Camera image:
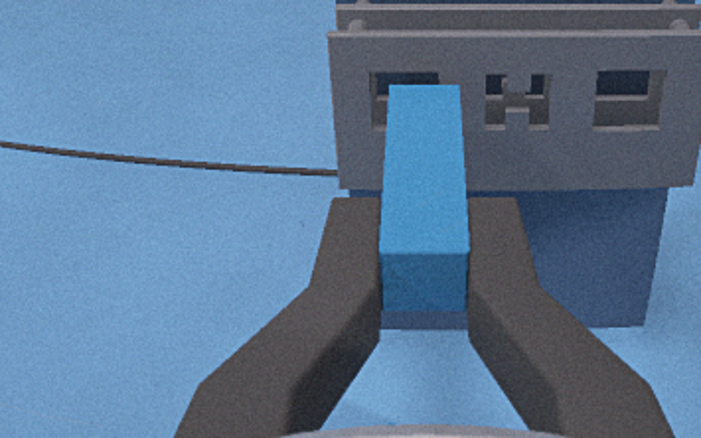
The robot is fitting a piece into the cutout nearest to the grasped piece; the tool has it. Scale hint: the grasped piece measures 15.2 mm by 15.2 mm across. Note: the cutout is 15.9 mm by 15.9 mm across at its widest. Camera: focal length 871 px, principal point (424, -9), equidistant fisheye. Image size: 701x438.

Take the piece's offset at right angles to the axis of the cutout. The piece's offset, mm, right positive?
4.7 mm
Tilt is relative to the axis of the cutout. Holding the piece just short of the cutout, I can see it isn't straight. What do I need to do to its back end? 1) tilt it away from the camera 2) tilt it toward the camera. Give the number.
2
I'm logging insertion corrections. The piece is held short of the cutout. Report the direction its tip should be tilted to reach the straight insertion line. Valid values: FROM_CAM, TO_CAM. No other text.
FROM_CAM
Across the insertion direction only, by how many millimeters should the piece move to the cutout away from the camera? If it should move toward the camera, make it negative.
+2.1 mm
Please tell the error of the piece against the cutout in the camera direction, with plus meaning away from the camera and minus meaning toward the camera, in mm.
-2.1 mm
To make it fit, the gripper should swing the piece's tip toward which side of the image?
Right
